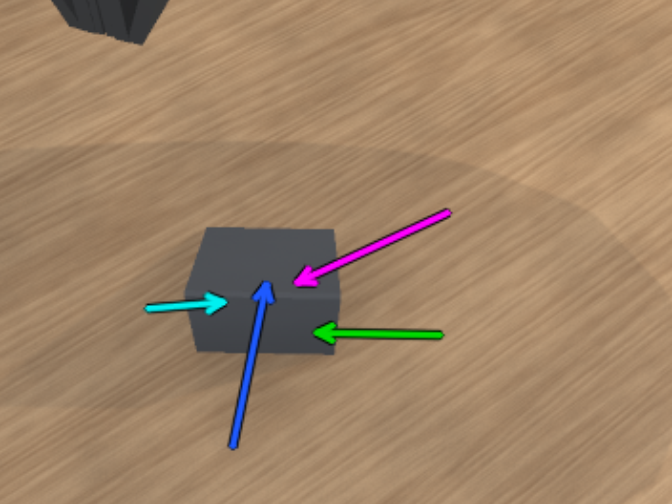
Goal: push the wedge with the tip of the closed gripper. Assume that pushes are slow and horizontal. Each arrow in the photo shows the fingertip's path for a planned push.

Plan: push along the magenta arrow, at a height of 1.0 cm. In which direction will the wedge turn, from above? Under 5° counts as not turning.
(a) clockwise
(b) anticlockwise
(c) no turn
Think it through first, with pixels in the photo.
The push goes from (447, 212) to (297, 282).
In the photo, it goes mostly left.
The center of mass is at (266, 288). Projected to the push's height, it's at (266, 294).
The push's line passes through the center of mass.
Pushing left, through the center of mass, slides it with almost no turn.
Answer: c
